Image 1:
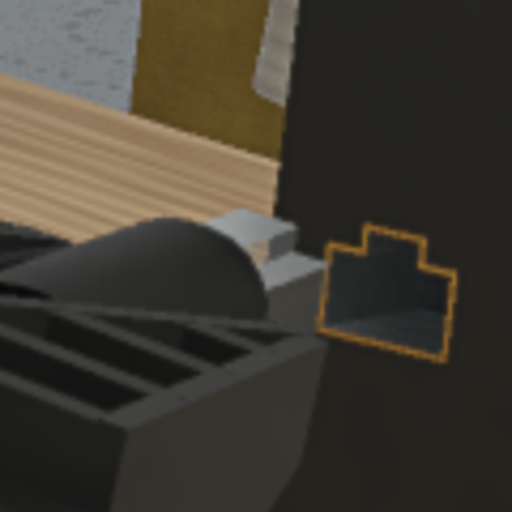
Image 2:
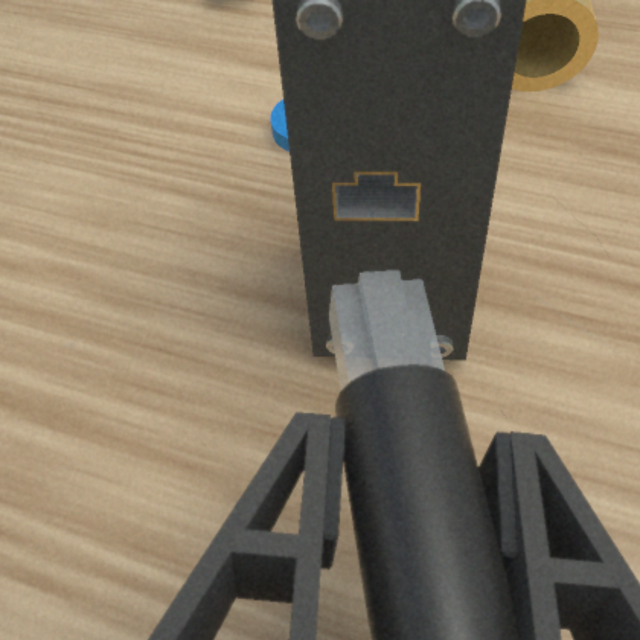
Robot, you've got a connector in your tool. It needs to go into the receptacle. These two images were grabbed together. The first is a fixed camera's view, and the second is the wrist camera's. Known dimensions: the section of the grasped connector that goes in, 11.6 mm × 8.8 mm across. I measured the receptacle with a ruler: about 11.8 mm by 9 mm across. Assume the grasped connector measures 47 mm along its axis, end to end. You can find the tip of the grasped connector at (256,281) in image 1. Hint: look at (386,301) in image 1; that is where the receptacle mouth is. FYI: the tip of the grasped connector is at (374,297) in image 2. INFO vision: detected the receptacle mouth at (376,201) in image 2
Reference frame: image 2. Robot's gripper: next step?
Swing the connector's rear end 11 degrees left, pivoting on its tip. Turn it 7 degrees counterclockwise, as seen from its rear end. Shift the connector 0.0040 m to the far side. Then guide it straight in.
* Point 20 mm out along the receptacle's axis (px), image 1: (251,327)
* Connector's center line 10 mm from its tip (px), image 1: (207,301)
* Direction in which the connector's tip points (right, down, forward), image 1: [0.24, -0.15, 0.96]
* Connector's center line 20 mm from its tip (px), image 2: (402,432)
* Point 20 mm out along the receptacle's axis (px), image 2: (371,310)
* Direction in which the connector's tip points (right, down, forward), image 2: [-0.11, -0.83, 0.54]
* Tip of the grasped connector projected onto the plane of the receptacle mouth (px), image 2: (379,182)
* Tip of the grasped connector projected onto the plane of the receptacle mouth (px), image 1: (397,256)
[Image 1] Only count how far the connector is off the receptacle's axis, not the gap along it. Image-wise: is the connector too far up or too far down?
Too far up
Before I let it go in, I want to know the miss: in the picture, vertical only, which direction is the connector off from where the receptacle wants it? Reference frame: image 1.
Up
